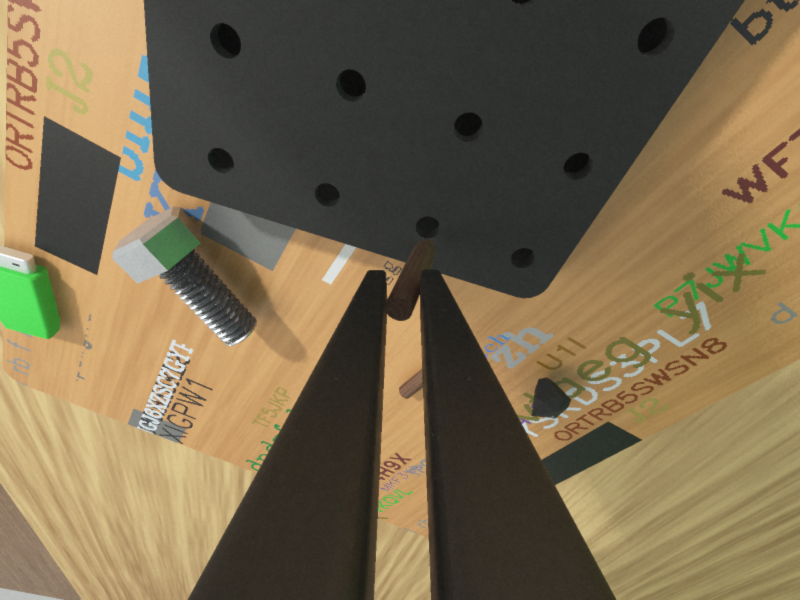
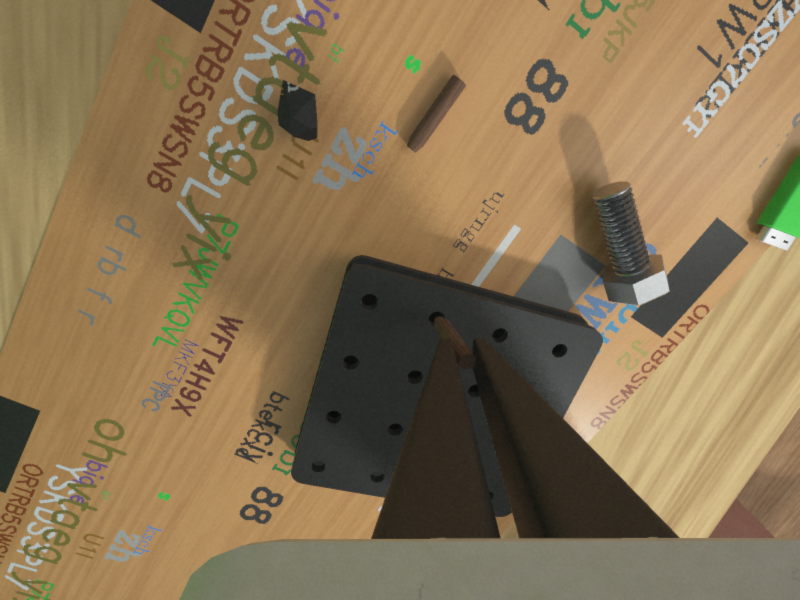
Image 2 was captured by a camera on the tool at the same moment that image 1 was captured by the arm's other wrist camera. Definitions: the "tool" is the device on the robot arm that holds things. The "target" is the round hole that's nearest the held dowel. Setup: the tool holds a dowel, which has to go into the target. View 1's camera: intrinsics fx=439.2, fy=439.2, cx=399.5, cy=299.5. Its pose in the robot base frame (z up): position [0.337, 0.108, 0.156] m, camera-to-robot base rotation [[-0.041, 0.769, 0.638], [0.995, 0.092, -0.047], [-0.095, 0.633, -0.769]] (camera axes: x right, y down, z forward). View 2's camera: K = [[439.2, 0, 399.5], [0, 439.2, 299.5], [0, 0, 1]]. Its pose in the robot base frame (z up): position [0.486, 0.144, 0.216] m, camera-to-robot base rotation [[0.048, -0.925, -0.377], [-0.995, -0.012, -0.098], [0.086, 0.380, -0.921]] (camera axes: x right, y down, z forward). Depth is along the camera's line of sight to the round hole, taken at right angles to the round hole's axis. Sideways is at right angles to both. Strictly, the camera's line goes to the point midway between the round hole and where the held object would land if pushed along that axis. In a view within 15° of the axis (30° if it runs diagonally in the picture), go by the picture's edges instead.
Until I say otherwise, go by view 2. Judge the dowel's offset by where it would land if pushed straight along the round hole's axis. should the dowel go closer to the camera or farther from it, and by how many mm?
farther from the camera, 2.2 mm
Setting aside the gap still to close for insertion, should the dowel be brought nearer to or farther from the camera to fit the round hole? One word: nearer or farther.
farther
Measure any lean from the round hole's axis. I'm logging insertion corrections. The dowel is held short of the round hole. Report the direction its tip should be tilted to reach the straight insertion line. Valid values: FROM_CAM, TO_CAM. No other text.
FROM_CAM
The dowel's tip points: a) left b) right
a
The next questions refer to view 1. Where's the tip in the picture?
(427, 245)
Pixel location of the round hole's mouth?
(427, 227)
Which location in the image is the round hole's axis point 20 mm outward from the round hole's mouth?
(424, 265)
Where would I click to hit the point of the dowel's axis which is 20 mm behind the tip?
(410, 282)
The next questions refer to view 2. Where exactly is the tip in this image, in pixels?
(438, 321)
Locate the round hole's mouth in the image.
(436, 319)
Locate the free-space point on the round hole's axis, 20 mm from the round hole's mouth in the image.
(444, 339)
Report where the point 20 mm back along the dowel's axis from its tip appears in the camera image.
(455, 344)
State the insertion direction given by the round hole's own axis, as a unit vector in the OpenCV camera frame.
[-0.09, -0.38, 0.92]
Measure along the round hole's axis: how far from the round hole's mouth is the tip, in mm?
6.7 mm
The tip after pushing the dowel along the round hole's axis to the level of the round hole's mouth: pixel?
(436, 314)
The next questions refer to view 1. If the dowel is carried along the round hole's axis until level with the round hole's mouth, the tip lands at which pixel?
(428, 234)
